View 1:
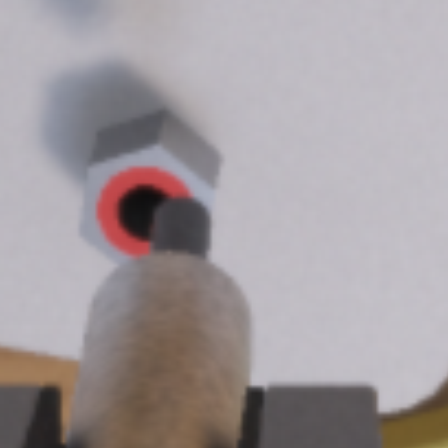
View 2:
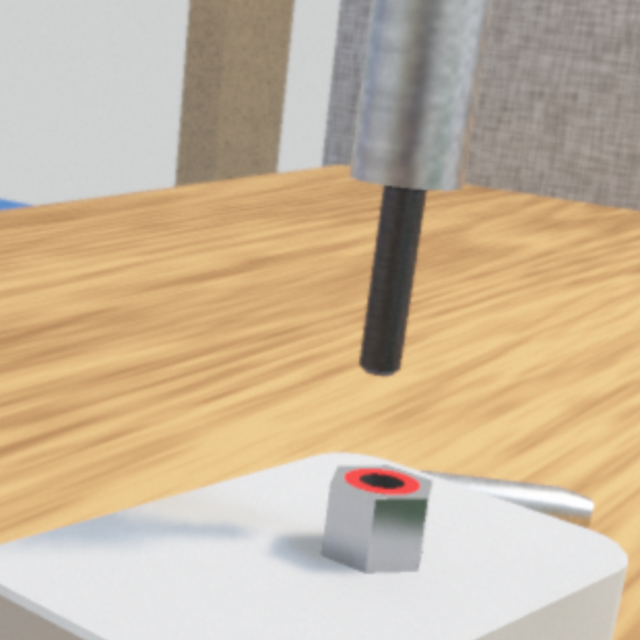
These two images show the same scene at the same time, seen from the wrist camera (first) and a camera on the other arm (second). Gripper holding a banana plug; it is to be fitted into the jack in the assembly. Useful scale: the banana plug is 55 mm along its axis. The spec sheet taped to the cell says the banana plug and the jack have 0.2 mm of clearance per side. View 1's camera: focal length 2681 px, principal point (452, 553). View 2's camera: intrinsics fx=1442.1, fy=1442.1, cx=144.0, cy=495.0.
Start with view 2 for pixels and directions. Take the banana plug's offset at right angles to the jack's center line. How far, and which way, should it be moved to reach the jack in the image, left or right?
1.7 mm right

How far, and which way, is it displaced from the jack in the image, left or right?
1.7 mm left

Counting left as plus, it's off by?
1.7 mm

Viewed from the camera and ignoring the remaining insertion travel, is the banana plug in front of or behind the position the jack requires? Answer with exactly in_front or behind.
behind

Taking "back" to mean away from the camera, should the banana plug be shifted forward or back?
forward
